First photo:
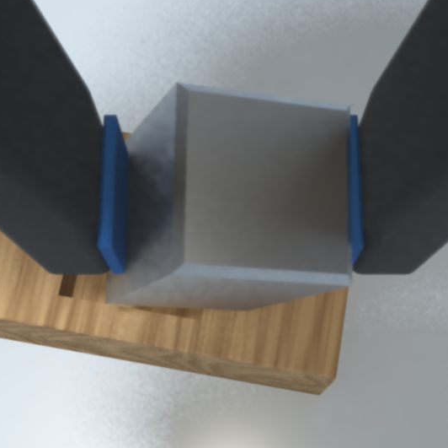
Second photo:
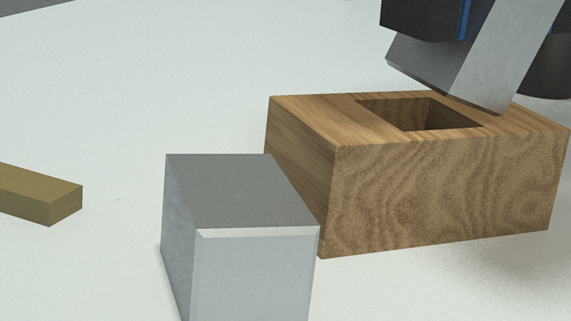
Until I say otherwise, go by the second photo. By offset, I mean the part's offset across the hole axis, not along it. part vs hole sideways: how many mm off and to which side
5.0 mm, right
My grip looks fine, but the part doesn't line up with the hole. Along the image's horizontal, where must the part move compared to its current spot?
To the left of it.
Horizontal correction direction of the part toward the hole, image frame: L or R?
L
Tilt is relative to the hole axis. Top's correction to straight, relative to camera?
11° toward the camera.
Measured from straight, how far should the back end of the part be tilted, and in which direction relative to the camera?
11°, toward the camera
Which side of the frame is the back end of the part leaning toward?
Right
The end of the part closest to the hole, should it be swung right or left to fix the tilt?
It should be swung right.
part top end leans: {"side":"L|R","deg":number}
{"side":"R","deg":17}
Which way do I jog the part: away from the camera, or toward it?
toward
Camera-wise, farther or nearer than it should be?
Farther
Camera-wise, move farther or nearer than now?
Nearer
